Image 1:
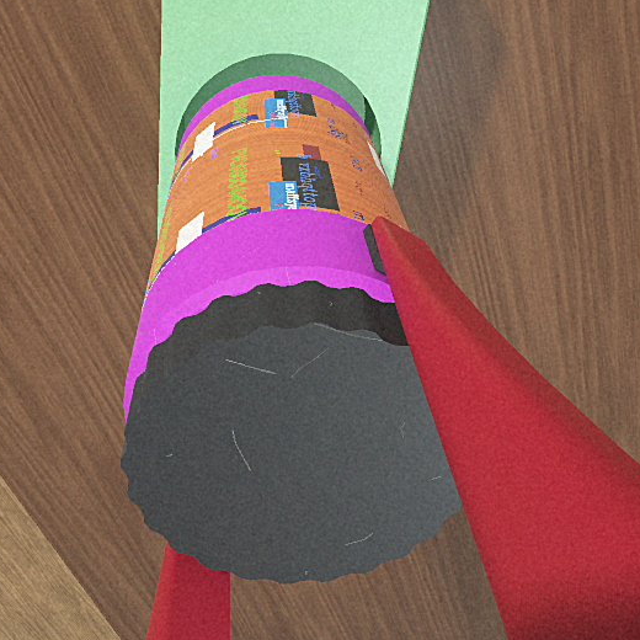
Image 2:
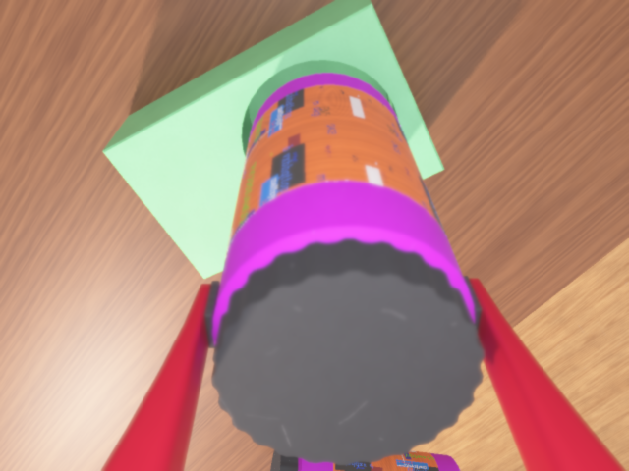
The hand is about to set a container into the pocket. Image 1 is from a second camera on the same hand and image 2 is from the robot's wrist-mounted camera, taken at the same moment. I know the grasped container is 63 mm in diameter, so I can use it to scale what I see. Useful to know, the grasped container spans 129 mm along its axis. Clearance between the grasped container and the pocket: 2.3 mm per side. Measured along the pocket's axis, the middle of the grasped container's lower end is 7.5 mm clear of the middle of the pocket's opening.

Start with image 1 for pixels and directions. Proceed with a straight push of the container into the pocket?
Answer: Yes. It's lined up and straight, so slide it straight in.
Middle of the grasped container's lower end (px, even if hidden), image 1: (275, 171)
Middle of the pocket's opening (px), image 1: (278, 158)
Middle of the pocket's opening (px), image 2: (320, 139)
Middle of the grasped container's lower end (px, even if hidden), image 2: (325, 146)
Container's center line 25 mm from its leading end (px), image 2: (328, 173)
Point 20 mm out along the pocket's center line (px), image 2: (322, 159)
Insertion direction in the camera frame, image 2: [-0.02, -0.54, 0.84]
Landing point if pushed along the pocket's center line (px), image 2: (324, 139)
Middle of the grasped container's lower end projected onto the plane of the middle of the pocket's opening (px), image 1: (275, 162)
